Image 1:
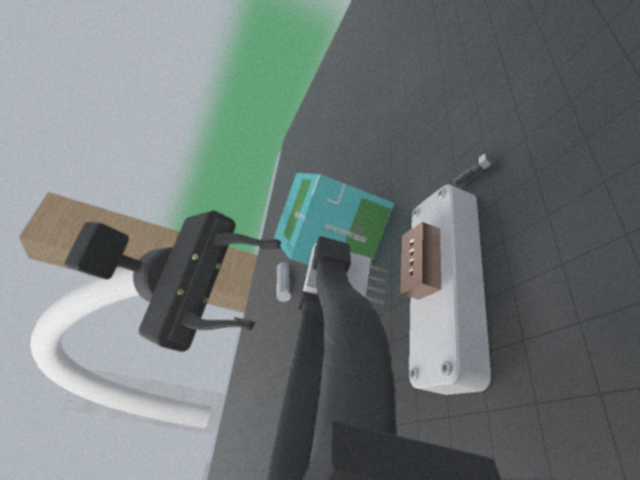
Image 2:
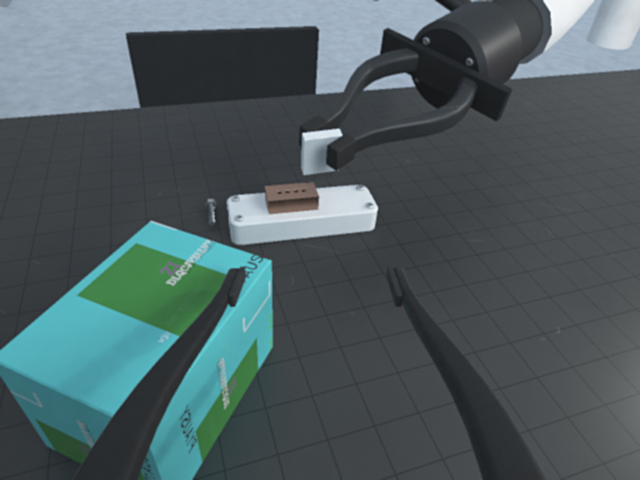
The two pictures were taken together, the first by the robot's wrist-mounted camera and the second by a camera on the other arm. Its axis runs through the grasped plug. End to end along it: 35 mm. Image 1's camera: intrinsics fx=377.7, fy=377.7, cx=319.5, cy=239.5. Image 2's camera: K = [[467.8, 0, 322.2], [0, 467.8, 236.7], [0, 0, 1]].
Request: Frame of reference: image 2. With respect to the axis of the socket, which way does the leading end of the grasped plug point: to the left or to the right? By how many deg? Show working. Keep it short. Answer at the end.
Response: Leading end at (319, 180)
30 mm back along its center line: (321, 141)
If it were straight, that would be at (322, 135)
The difference has a component of 0.8 px to the left
At about 1.79 px/mm, that's 0.8 / 1.79 = 0.4 mm
Its tail end leans asin(0.4 / 30) = 1° that way, so its leading end points to the right
Final answer: right, 1°
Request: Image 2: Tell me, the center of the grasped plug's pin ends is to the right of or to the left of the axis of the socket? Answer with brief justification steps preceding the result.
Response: Leading end at (319, 180), socket at (291, 191)
Gap along the axis ≈ 9.7 mm
Pushed straight in, it lands at (318, 194)
Its miss has a component of 27.1 px to the right
Scale that way ≈ 1.62 px/mm
Offset = 27.1 / 1.62 = 16.7 mm
Final answer: right
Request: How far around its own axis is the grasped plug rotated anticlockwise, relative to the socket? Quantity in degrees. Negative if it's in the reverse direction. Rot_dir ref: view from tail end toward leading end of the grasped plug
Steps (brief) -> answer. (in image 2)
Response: Across its leading end, its midline runs from (306, 182) to (333, 178)
Matched to the socket, that would run from (306, 182) to (333, 179)
So it's rolled about 1° anticlockwise
Final answer: 1
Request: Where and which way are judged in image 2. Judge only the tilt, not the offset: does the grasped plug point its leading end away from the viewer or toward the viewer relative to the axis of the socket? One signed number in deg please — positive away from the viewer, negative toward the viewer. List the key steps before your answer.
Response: If it were straight, the grasped plug would be seen about 57° from end-on
It's seen about 46° from end-on
Its tail end leans 57 - 46 = 11° toward the viewer, so its leading end points away from the viewer
Final answer: 11
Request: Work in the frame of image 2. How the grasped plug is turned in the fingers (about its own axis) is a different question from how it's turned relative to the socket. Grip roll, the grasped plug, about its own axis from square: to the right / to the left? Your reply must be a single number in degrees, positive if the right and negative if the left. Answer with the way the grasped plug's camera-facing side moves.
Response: -31
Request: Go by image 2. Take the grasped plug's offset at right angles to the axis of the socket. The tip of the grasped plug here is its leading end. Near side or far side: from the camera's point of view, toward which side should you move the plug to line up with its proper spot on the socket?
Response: Far side
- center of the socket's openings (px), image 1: (411, 257)
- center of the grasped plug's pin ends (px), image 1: (385, 287)
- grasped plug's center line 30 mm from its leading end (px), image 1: (320, 269)
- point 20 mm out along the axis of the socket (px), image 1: (373, 244)
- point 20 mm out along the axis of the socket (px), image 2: (292, 163)
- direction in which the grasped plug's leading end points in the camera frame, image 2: [-0.04, 0.63, 0.78]
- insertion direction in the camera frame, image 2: [-0.06, 0.77, 0.64]
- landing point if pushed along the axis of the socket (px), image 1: (403, 293)
